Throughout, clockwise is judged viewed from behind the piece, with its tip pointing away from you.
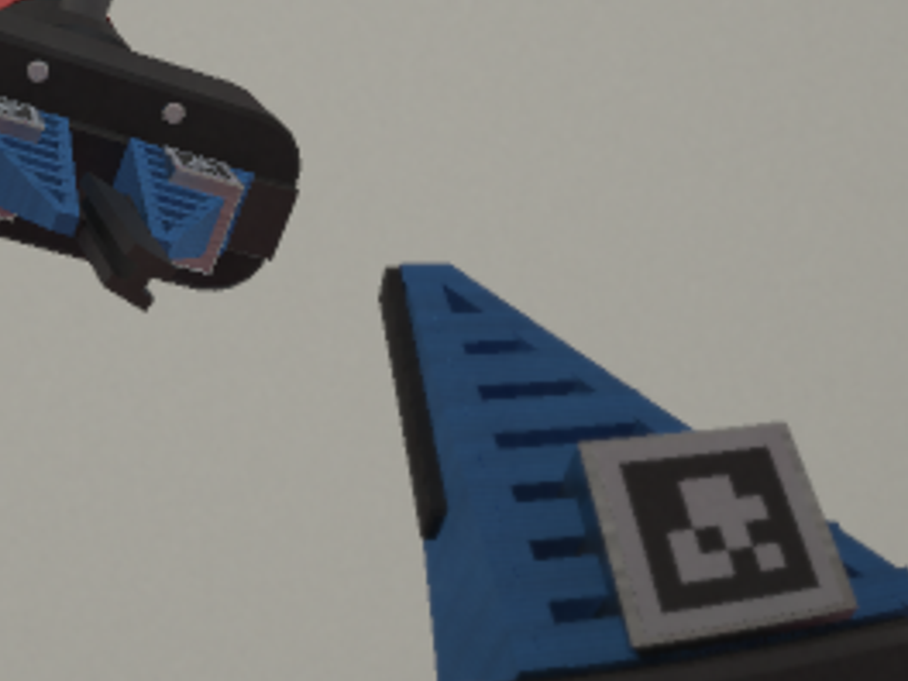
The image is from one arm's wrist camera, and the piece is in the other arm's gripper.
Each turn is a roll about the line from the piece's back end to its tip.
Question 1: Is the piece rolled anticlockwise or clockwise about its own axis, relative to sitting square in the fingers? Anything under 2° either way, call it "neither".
anticlockwise
